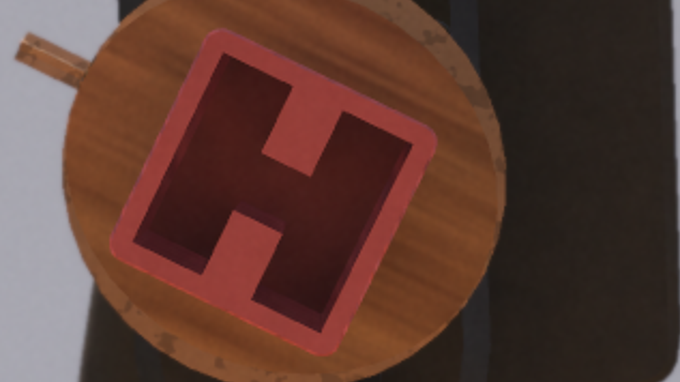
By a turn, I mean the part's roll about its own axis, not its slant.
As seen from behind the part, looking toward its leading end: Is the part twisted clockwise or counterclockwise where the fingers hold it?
Counterclockwise

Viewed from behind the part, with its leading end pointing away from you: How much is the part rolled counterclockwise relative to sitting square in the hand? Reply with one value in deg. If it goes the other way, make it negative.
28

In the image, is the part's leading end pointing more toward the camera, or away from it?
Toward

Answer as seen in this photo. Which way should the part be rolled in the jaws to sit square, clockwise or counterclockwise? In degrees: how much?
28 degrees counterclockwise
